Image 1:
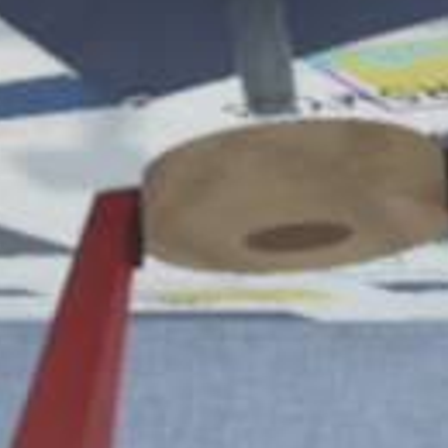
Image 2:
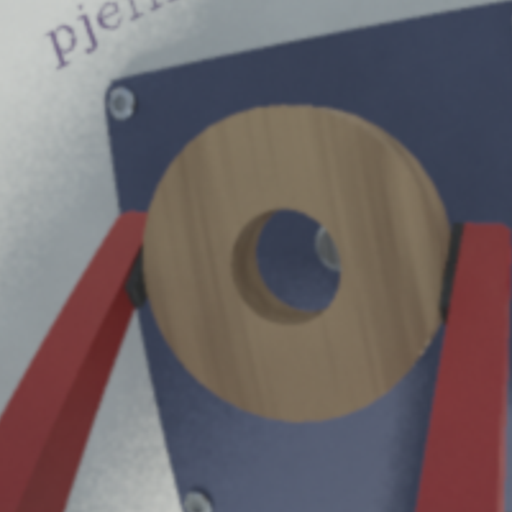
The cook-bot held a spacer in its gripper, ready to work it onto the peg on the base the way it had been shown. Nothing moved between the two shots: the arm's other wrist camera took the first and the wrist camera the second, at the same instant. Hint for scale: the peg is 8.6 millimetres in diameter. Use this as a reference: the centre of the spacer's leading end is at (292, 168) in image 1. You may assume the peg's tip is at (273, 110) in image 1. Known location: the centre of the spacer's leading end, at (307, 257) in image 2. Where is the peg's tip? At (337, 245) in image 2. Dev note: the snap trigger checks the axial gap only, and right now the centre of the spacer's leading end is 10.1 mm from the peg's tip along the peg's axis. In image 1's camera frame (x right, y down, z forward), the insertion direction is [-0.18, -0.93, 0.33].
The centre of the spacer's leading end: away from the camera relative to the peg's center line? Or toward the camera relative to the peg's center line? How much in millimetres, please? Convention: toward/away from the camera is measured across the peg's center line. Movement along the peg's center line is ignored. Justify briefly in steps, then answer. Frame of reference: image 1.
Image 1: leading end at (292, 168), peg at (273, 110)
Image 2: leading end at (307, 257), peg at (337, 245)
Let g be the gap along the axis, d the offset away from image 1's camera, and s the offset to the right in image 1
s ≈ 1.2 mm
In image 1 it looks 9.3 mm out along the axis: 0.94 g + 0.35 d = 9.3
In image 2 it looks 0.1 mm across the axis (down is positive): -0.91 d - 0.42 s = 0.1
Solving: g = 10.1 mm, d = -0.7 mm
Answer: 0.7 mm toward
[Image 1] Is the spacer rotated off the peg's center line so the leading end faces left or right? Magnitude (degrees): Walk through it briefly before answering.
Leading end at (292, 168)
10 mm back along its center line: (297, 231)
If it were straight, that would be at (303, 231)
The difference has a component of 5.9 px left
At about 6.64 px/mm, that's 5.9 / 6.64 = 0.9 mm
Its back end leans asin(0.9 / 10) = 5° that way, so its leading end points right
Answer: 5° right
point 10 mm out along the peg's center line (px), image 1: (284, 170)
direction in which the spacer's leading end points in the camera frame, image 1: [-0.09, -0.94, 0.32]
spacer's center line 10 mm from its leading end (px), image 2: (287, 266)
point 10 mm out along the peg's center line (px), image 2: (314, 253)
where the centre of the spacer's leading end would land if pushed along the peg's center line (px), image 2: (330, 248)
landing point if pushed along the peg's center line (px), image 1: (280, 107)
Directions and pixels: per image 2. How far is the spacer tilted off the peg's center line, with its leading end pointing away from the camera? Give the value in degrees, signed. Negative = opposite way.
5
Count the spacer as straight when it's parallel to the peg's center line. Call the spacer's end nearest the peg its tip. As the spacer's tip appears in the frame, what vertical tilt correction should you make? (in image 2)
Tip tilted down
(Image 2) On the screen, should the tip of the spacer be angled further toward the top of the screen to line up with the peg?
No
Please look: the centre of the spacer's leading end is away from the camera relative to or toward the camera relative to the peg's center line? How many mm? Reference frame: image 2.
1.3 mm away
